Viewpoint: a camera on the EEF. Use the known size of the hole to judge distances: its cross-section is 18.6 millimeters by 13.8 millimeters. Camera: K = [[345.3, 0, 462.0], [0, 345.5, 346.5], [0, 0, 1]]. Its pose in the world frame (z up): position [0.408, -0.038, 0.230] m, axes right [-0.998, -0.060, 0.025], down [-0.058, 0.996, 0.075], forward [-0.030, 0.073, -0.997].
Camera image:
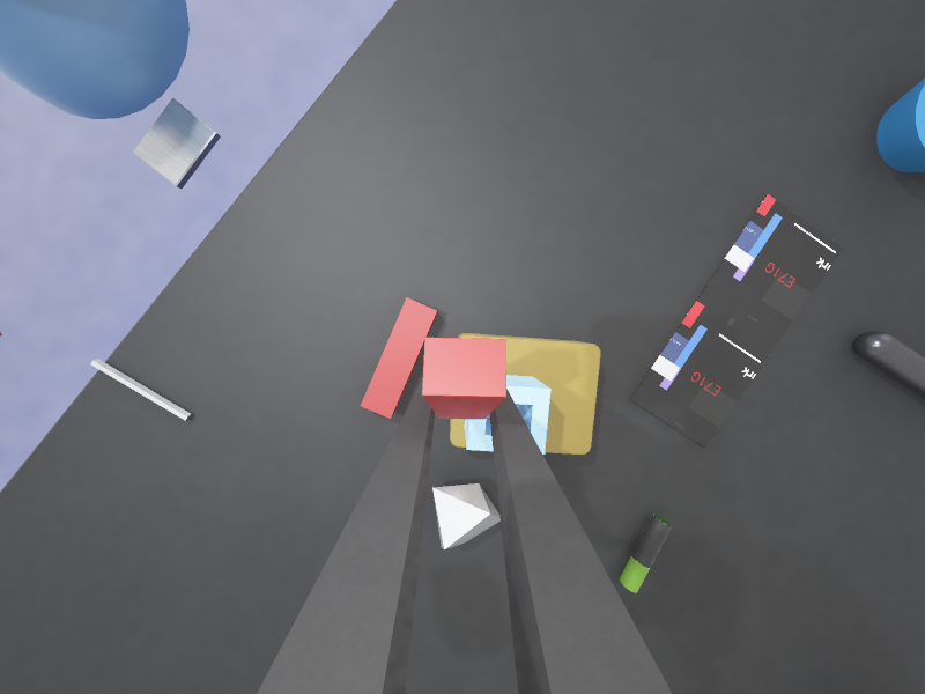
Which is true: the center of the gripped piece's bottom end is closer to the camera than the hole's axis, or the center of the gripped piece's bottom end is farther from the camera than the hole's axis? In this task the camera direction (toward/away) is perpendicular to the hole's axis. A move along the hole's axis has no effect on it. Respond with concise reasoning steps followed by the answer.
Tip at (462, 402), hole at (508, 419)
Gap along the axis ≈ 7.2 mm
Pushed straight in, it lands at (461, 398)
Its miss has a component of 36.3 px closer to the camera
Scale that way ≈ 2.42 px/mm
Offset = 36.3 / 2.42 = 15.0 mm
Answer: Closer

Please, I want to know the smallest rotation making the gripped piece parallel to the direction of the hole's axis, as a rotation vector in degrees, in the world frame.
[-20, -2, 0]

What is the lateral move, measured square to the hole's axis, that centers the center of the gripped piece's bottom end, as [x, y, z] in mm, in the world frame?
[-19.8, 7.9, 0.0]

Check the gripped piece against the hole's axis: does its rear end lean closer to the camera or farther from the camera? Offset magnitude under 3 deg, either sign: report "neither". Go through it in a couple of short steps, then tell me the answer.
Tip at (462, 402)
50 mm back along its center line: (463, 377)
If it were straight, that would be at (467, 451)
The difference has a component of 67.0 px closer to the camera
At about 4.06 px/mm, that's 67.0 / 4.06 = 16.5 mm
Its rear end leans asin(16.5 / 50) = 19° that way, so its tip points farther from the camera
Answer: Closer

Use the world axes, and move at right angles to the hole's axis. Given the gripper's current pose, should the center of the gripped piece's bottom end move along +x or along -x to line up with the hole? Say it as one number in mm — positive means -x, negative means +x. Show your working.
Move right ≈ 15.1 mm, along [-0.92, -0.39, 0.00]
Move farther from the camera ≈ 15.0 mm, along [-0.39, 0.92, 0.00]
x: 15.1 × -0.92 + 15.0 × -0.39 = -19.7 mm
Answer: 19.7

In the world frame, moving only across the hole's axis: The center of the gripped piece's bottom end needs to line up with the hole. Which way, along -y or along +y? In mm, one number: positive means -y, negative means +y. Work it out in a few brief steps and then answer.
Move right ≈ 15.1 mm, along [-0.92, -0.39, 0.00]
Move farther from the camera ≈ 15.0 mm, along [-0.39, 0.92, 0.00]
y: 15.1 × -0.39 + 15.0 × 0.92 = 7.9 mm
Answer: -7.9

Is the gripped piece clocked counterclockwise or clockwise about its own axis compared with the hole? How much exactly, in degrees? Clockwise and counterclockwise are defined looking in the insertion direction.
Counterclockwise, 3 deg

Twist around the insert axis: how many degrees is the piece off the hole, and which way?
3°, counterclockwise
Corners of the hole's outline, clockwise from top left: (487, 401), (532, 404), (529, 437), (484, 434)
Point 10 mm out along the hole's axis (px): (513, 427)
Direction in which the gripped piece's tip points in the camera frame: [-0.01, 0.27, 0.96]
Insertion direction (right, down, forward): [-0.03, -0.07, 1.00]
